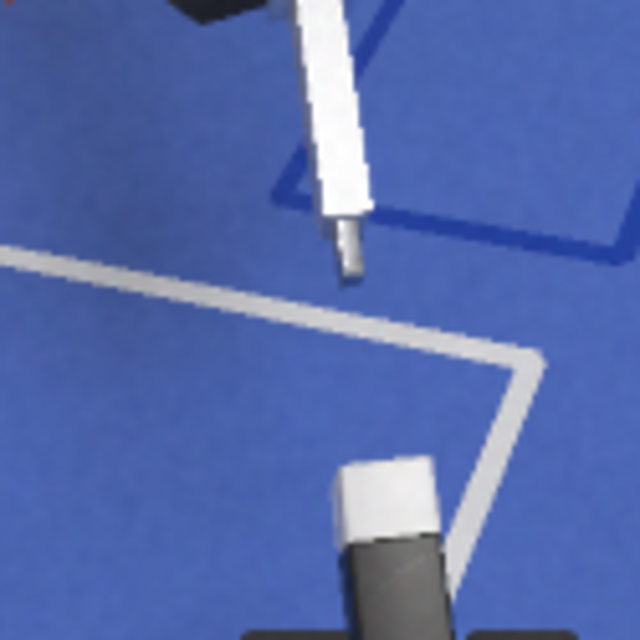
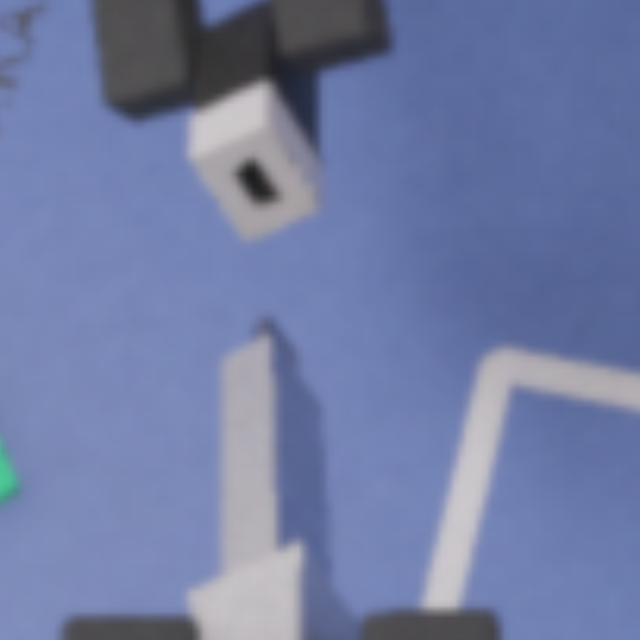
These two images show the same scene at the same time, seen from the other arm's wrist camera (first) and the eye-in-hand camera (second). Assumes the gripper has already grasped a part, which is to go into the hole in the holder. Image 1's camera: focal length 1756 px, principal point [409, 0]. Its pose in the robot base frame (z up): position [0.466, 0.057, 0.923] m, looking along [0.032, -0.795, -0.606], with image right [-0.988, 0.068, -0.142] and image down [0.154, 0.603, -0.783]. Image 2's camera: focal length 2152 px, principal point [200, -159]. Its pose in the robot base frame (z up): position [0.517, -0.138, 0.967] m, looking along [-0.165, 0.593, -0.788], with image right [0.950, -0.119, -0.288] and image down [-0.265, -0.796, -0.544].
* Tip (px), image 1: [351, 281]
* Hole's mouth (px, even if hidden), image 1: [379, 469]
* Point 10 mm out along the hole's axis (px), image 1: [366, 361]
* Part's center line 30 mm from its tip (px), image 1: [314, 5]
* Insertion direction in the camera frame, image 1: [0.13, 0.91, -0.38]
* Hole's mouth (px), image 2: [256, 183]
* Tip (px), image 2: [272, 337]
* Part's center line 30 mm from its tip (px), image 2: [279, 605]
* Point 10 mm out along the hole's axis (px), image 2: [253, 247]
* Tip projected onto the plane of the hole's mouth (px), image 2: [274, 211]
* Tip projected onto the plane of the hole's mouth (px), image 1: [375, 475]
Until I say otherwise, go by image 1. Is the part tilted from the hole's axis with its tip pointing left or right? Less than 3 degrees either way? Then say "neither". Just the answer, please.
neither
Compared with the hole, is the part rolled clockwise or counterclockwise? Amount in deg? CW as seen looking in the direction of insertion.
Hard to tell from this view: probably between 14 degrees clockwise and 18 degrees counterclockwise. I'd look again from closer, or from another side.
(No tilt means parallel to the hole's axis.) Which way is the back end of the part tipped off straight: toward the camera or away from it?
The back end is tipped away from the camera.
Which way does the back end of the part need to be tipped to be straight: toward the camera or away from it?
The back end needs to be tipped toward the camera.
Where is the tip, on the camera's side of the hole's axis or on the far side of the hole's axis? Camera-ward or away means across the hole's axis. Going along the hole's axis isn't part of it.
Far side
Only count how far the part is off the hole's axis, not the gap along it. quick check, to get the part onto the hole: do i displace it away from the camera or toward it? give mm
toward the camera, 3.4 mm
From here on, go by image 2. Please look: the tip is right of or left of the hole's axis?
Right
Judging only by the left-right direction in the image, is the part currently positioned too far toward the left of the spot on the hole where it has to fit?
No
